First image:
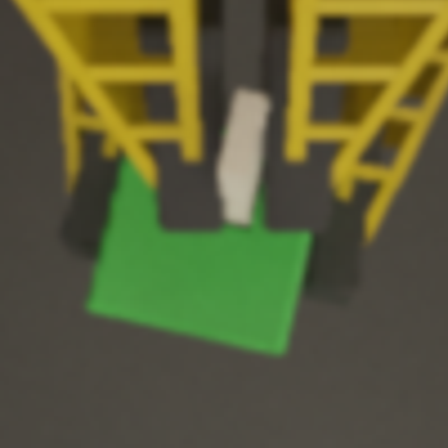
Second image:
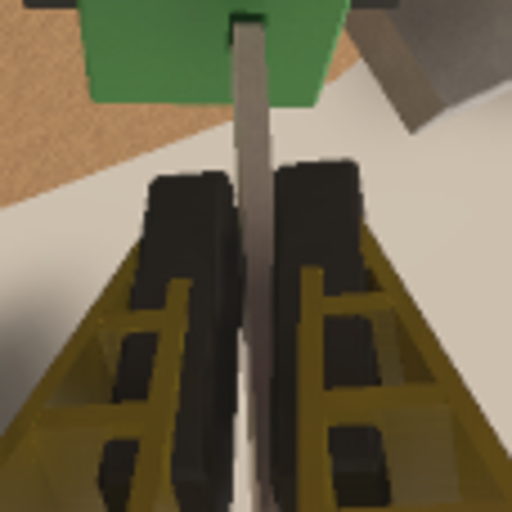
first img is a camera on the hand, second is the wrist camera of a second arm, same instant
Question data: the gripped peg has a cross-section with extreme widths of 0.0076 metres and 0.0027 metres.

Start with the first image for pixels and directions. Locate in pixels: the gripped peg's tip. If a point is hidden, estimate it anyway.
(243, 193)
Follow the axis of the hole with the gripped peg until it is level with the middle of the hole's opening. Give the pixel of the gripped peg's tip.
(243, 194)
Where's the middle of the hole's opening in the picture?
(243, 195)
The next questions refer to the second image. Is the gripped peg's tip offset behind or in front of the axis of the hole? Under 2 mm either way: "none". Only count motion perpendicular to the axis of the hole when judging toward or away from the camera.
none
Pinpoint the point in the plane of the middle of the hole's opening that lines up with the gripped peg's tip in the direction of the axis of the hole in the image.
(246, 32)
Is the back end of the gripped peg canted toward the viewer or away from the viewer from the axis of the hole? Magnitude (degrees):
0 deg
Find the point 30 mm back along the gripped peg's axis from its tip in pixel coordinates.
(264, 367)
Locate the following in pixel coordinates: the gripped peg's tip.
(246, 42)
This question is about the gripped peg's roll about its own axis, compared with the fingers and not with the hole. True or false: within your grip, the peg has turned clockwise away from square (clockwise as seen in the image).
True
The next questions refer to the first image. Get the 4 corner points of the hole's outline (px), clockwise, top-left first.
(237, 160), (264, 166), (249, 230), (222, 223)
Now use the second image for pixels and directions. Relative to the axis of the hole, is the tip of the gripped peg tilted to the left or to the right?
left
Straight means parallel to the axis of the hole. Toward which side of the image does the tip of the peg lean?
Left
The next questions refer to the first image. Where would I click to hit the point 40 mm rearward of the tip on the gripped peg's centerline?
(243, 135)
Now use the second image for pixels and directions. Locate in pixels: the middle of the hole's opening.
(246, 32)
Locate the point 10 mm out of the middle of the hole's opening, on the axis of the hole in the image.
(247, 128)
